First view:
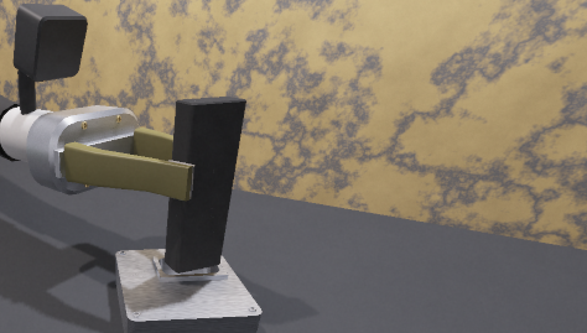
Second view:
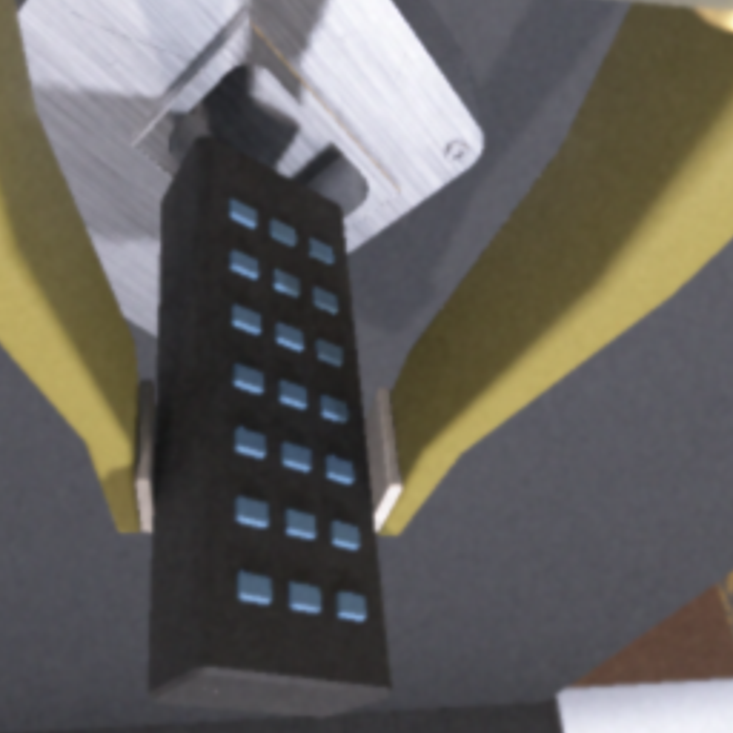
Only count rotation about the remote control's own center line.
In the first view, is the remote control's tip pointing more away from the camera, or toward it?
Away
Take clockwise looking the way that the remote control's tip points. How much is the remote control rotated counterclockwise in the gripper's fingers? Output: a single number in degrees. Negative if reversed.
-25.6
